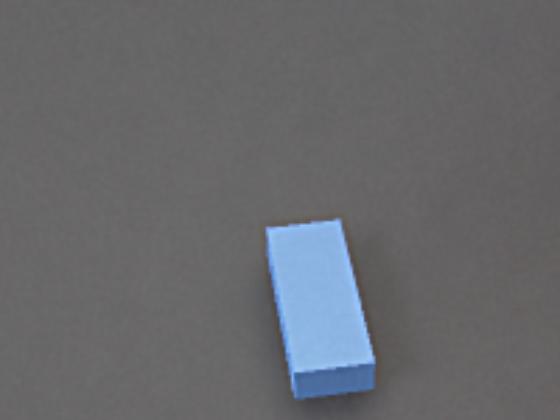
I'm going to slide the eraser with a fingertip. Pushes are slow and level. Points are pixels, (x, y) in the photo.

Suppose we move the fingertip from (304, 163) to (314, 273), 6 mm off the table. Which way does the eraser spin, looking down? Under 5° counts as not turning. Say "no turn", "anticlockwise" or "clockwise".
no turn
